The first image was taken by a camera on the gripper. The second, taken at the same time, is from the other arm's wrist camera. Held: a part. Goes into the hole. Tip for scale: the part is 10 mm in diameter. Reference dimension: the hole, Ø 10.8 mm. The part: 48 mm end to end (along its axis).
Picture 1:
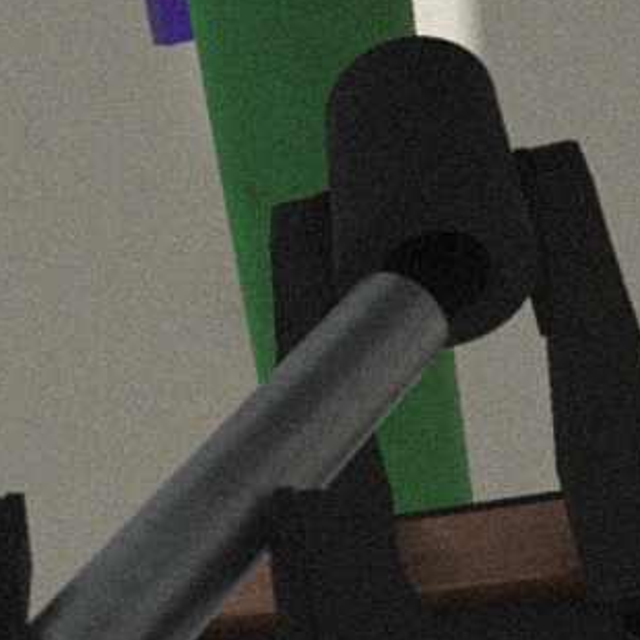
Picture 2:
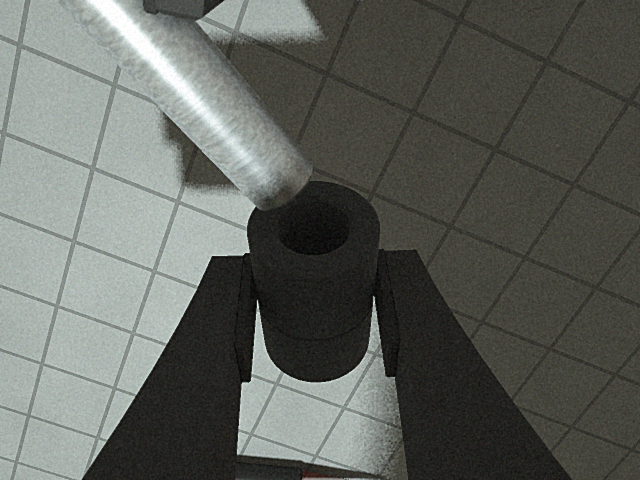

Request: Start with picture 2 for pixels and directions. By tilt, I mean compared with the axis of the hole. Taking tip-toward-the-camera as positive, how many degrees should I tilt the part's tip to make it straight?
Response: -10 degrees
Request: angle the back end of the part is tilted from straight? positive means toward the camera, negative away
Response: -10°
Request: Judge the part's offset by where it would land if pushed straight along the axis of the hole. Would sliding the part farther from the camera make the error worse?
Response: Yes
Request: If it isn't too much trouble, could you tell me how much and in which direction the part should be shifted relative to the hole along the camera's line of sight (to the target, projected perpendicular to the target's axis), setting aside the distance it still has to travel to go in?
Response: 1.8 mm toward the camera
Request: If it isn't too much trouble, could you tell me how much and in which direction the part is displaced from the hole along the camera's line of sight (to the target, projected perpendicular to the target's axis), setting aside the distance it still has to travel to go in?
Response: 1.8 mm away from the camera
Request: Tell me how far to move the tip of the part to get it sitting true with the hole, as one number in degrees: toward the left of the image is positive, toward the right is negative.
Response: 34°
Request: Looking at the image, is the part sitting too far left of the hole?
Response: Yes
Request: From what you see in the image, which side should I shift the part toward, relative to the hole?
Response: The right
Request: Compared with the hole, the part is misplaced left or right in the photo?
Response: Left
